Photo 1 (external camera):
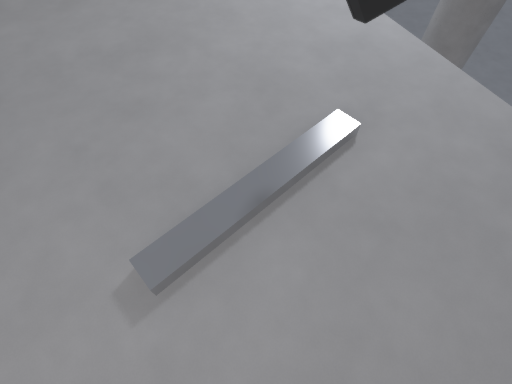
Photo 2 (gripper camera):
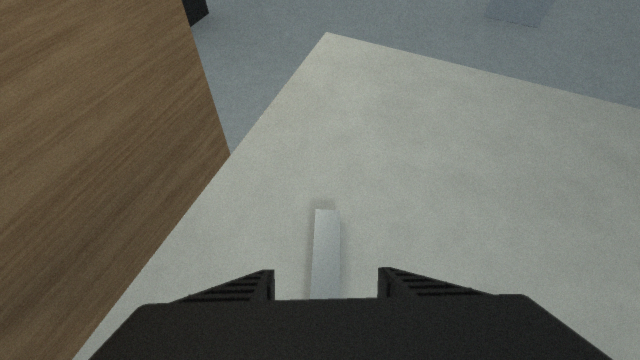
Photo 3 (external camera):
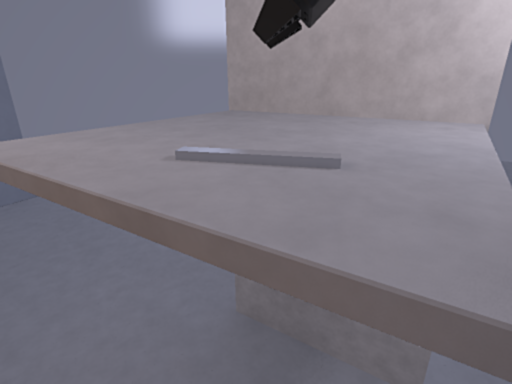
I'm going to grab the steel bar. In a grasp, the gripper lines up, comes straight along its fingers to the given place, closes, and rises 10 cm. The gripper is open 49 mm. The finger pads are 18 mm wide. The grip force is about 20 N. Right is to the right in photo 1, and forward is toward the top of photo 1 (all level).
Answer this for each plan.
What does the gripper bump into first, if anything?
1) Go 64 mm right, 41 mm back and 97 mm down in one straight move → Nothing
